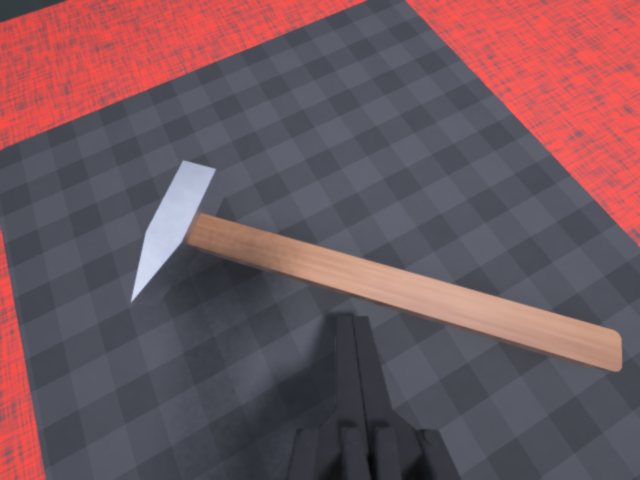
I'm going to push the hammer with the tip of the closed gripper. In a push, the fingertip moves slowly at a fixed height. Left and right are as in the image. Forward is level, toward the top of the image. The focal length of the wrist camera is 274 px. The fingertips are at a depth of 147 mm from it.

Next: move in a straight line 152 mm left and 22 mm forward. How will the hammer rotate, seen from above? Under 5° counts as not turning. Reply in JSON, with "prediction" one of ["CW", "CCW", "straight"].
{"prediction": "CW"}

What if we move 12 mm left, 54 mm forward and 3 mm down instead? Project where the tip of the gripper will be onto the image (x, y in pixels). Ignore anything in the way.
[327, 237]

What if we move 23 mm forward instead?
[350, 286]
